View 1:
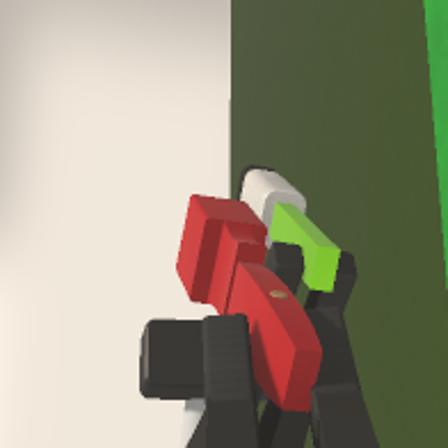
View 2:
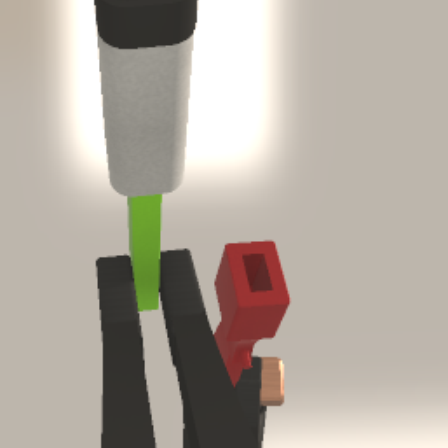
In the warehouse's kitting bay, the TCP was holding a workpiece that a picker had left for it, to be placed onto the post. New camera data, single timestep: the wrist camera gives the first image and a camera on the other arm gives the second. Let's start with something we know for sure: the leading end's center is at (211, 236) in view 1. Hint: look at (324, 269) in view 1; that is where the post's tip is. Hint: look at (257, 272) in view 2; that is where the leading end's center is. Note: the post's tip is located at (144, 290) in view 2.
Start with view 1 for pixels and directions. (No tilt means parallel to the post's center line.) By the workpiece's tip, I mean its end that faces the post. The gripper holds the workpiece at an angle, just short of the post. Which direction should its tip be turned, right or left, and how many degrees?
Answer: Right, 4.2 degrees
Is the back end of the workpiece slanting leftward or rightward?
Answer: It slants rightward.
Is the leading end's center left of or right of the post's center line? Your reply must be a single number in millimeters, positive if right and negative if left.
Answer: -29
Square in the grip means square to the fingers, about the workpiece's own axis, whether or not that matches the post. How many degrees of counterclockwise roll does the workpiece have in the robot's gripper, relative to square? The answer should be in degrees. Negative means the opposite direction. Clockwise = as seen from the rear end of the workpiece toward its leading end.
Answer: -15.1
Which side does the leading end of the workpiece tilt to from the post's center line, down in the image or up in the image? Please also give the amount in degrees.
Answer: Up, 4.8 deg
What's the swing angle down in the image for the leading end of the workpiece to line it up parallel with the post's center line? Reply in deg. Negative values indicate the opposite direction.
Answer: 4.8
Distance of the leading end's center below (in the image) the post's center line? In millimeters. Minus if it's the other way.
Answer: -11
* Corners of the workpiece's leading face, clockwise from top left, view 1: (190, 193), (248, 201), (231, 278), (174, 271)
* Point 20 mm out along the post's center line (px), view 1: (344, 290)
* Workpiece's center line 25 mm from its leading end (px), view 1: (233, 271)
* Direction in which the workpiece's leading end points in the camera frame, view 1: [-0.23, -0.24, 0.94]
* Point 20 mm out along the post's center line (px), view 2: (144, 321)
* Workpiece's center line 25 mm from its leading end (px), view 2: (240, 316)
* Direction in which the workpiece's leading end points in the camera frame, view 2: [0.05, -0.63, -0.77]
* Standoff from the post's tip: 9 mm
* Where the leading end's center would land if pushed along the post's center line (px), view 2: (261, 257)
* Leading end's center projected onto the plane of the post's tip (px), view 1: (207, 229)
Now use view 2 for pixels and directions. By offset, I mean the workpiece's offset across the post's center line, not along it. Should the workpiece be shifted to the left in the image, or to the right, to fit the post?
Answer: It should be shifted to the left.
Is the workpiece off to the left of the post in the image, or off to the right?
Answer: It's off to the right.
